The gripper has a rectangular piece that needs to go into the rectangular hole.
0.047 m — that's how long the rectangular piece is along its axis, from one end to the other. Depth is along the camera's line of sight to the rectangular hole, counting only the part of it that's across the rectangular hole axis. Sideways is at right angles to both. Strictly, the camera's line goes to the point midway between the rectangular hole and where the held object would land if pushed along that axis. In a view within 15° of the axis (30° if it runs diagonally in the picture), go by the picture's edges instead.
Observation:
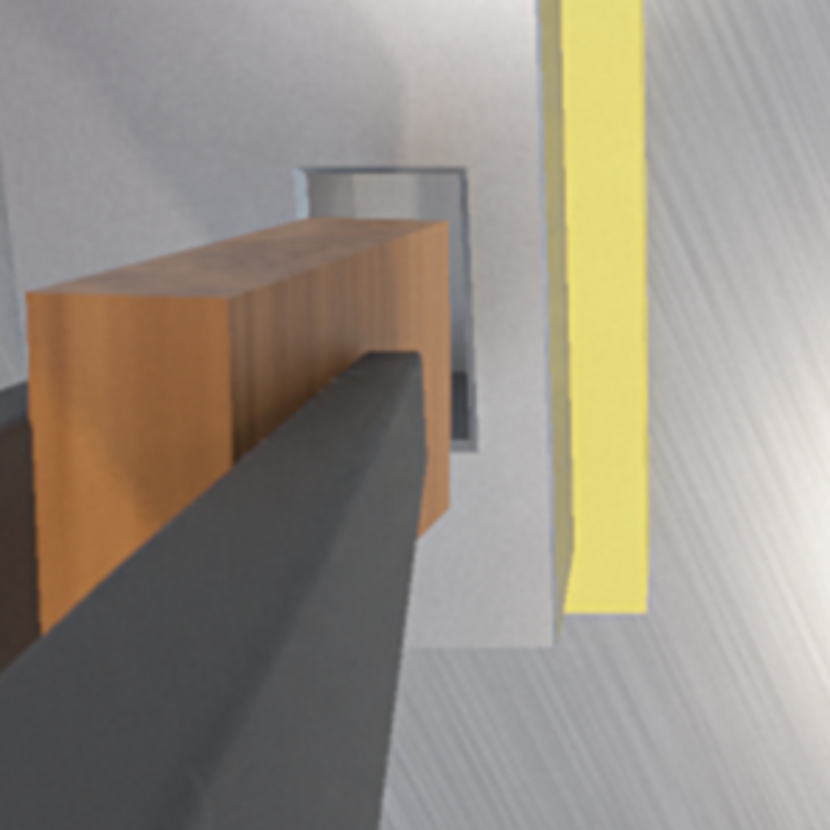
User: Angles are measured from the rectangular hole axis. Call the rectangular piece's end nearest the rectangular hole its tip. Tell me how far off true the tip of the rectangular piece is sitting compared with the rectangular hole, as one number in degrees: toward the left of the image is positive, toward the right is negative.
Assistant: -10.9°

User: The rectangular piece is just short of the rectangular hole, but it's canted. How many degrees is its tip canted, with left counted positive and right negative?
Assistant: -10.9°

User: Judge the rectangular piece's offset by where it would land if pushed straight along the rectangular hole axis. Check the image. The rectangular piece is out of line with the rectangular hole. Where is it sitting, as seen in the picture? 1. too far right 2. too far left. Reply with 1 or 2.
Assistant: 1

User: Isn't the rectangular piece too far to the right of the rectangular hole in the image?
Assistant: Yes

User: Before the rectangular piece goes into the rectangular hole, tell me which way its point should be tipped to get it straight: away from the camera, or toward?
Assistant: Toward

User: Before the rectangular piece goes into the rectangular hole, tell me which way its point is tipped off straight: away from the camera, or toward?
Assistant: Away

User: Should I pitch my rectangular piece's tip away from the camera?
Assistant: No.

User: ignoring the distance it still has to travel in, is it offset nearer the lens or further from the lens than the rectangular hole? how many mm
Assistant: nearer the lens, 2.1 mm

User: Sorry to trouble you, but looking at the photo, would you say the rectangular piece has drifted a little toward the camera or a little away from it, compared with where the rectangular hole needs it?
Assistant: toward

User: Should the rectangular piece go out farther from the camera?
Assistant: Yes
